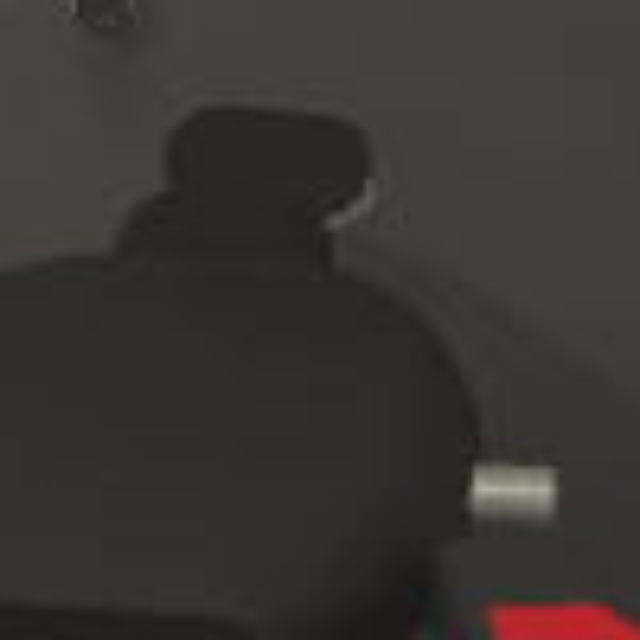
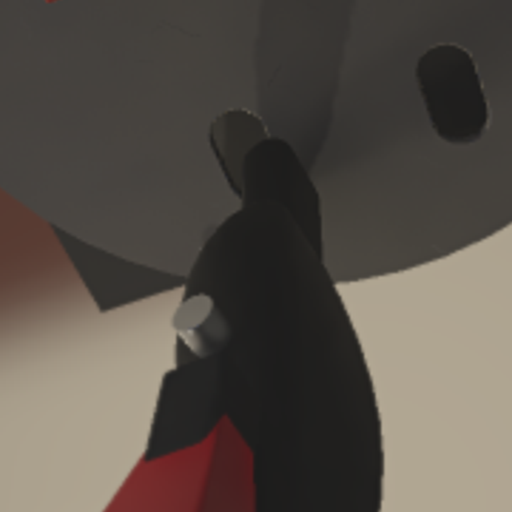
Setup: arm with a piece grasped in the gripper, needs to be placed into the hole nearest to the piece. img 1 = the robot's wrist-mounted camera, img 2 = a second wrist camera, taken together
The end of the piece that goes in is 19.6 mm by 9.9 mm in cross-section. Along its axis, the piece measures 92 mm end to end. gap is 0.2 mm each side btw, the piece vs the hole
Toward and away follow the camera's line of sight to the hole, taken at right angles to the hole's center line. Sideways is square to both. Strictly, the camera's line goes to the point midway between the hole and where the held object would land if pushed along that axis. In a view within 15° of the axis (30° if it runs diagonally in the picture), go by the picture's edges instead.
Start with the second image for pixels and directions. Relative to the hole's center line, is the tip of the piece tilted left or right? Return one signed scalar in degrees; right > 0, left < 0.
-6
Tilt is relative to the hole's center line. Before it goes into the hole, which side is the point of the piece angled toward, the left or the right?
It's angled toward the left.
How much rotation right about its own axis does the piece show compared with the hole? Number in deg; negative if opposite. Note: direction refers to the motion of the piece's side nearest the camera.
-5
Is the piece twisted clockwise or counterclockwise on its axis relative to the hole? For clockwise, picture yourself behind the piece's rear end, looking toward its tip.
Counterclockwise
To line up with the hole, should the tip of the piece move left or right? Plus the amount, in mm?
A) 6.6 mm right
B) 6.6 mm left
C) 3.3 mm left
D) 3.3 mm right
B
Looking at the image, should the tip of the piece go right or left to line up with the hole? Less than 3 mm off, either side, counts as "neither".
Left
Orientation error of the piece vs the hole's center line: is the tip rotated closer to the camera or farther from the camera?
Closer
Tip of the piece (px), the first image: (231, 230)
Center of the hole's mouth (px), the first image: (270, 168)
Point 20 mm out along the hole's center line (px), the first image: (297, 229)
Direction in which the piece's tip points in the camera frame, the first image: [0.18, -0.23, 0.96]
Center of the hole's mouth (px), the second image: (247, 157)
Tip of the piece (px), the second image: (281, 167)
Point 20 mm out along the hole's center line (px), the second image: (236, 207)
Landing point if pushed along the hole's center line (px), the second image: (282, 162)
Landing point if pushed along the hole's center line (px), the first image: (229, 224)
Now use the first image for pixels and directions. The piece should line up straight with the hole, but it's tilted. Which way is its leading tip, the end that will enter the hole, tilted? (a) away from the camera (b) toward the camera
a
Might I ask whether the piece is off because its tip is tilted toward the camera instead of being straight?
No
